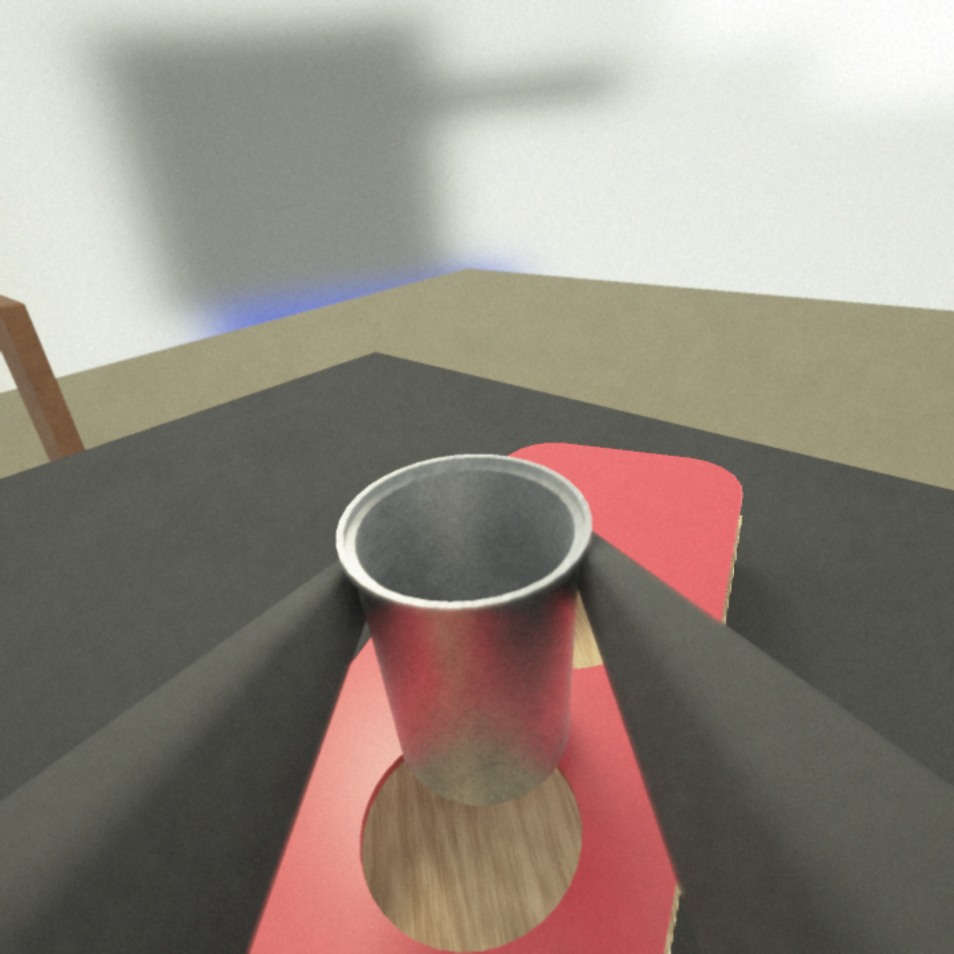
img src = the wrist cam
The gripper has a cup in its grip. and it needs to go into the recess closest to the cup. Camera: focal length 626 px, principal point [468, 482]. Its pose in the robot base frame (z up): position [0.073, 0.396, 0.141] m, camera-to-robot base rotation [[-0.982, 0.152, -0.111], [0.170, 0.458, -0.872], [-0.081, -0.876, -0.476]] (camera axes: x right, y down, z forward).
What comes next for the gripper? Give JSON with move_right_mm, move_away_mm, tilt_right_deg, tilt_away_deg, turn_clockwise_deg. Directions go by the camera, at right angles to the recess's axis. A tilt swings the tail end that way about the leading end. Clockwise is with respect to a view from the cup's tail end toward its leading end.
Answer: {"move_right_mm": -6.2, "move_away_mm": -17.5, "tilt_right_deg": -2, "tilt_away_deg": 0, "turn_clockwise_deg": 0}

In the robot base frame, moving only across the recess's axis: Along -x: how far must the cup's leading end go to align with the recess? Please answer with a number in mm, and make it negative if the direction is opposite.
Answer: -7

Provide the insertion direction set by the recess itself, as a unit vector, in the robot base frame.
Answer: [-0.05, -0.07, -1.00]

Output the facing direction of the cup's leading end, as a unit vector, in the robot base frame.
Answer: [-0.01, -0.07, -1.00]
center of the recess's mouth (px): [469, 822]
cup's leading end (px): [483, 723]
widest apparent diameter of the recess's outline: 231 px
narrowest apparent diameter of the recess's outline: 216 px
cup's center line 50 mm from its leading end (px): [464, 530]
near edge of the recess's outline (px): [489, 949]
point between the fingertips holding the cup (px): [470, 568]
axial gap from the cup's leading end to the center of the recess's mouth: 4 mm
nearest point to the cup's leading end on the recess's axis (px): [467, 810]
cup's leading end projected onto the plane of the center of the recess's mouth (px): [485, 735]
